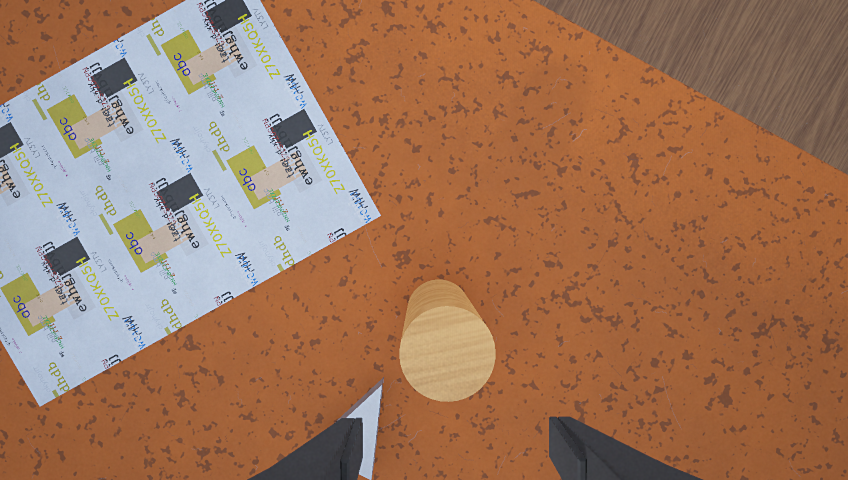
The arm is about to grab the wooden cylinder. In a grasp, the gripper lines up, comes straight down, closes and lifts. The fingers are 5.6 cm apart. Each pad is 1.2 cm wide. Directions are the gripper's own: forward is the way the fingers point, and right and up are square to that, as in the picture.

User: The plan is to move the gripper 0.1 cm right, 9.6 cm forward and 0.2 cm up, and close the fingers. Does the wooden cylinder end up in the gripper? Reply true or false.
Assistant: true
